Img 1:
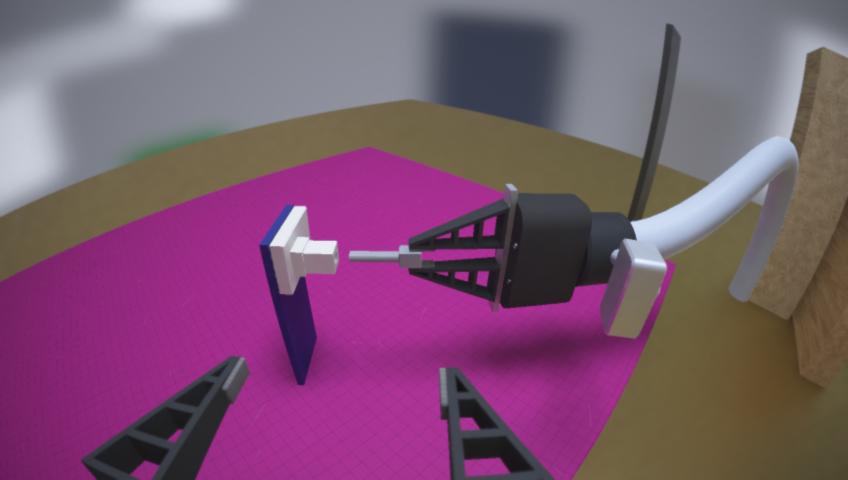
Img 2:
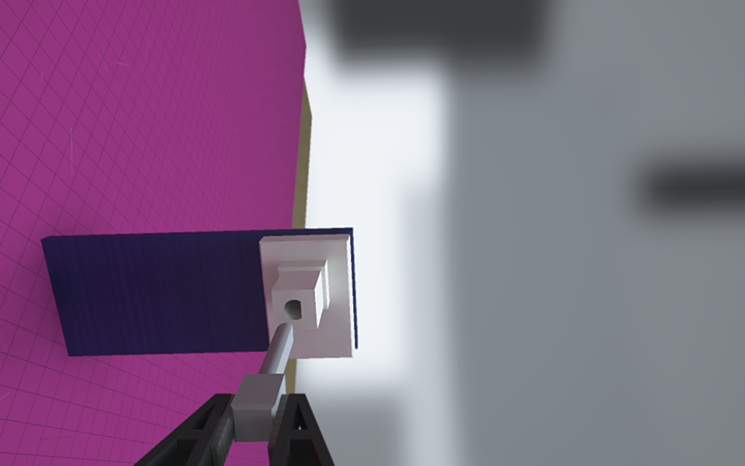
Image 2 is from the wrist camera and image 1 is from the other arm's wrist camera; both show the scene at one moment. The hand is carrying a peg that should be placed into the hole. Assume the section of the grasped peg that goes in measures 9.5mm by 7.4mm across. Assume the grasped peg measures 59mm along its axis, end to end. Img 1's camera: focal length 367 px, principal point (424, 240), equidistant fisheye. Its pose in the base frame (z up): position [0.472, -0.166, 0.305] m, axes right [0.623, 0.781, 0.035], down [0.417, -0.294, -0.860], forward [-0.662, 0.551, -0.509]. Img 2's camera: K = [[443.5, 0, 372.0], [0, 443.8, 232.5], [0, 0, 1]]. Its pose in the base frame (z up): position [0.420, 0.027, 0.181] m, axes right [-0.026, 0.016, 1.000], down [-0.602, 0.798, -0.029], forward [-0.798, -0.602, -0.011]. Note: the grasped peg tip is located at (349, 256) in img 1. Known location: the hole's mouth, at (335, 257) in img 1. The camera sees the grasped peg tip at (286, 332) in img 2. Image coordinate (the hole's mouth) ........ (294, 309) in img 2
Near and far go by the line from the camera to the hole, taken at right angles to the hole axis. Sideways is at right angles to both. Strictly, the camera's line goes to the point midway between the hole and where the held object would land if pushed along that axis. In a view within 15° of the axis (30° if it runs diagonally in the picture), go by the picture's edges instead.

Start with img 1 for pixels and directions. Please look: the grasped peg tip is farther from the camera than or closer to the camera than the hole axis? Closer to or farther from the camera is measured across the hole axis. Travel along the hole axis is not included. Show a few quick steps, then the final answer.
Img 1: tip at (349, 256), hole at (335, 257)
Img 2: tip at (286, 332), hole at (294, 309)
Let g be the gap along the axis, d the offset away from img 1's camera, and s the offset downward in img 1
s ≈ -1.3 mm
In img 1 it looks 11.5 mm out along the axis: 0.98 g + 0.2 d = 11.5
In img 2 it looks 10.1 mm out along the axis: 0.46 g + 0.88 d - 0.15 s = 10.1
Solving: g = 10.6 mm, d = 5.7 mm
Answer: Farther

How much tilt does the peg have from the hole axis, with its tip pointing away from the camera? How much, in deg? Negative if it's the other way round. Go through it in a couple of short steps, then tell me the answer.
If it were straight, the peg would be seen about 81° from end-on
It's seen about 79° from end-on
Its back end leans 81 - 79 = 2° closer to the camera, so its tip points farther from the camera
Answer: 2

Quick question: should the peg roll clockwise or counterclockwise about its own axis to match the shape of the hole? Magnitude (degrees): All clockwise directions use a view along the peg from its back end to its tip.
Counterclockwise, 2°

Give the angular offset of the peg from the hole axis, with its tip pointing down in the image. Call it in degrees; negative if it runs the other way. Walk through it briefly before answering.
Tip at (349, 256)
50 mm back along its center line: (410, 256)
If it were straight, that would be at (410, 257)
The difference has a component of 0.8 px up in the image
At about 1.23 px/mm, that's 0.8 / 1.23 = 0.7 mm
Its back end leans asin(0.7 / 50) = 1° that way, so its tip points down in the image
Answer: 1
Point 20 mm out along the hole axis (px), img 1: (360, 258)
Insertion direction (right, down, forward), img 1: [-1.00, -0.02, -0.04]
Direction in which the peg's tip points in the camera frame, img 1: [-1.00, -0.01, -0.02]
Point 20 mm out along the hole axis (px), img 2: (286, 331)
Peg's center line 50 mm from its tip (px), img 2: (260, 407)
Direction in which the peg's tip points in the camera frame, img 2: [-0.02, -0.26, 0.97]
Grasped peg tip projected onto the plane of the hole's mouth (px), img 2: (291, 321)
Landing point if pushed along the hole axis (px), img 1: (337, 255)

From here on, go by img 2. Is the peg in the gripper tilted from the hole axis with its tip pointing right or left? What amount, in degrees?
Left, 1°
